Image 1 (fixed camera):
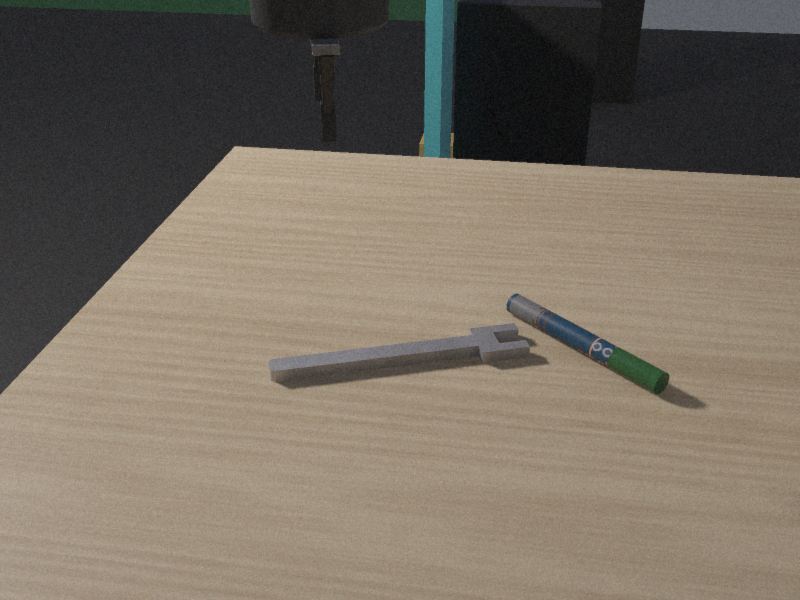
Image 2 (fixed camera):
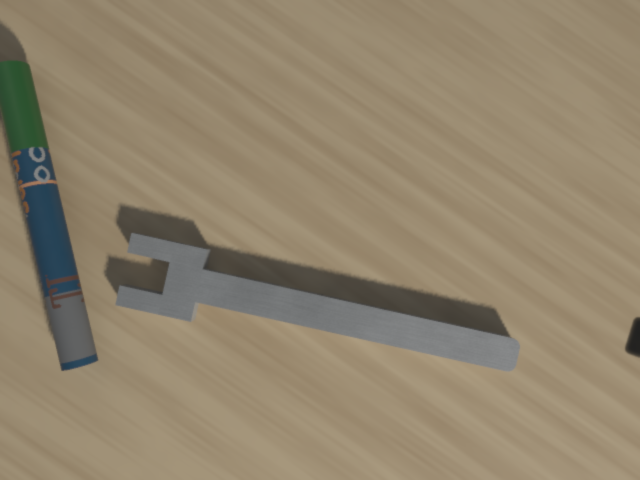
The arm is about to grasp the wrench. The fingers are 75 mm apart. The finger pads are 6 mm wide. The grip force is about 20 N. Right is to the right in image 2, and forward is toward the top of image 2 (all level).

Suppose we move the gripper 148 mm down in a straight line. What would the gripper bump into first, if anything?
Nothing
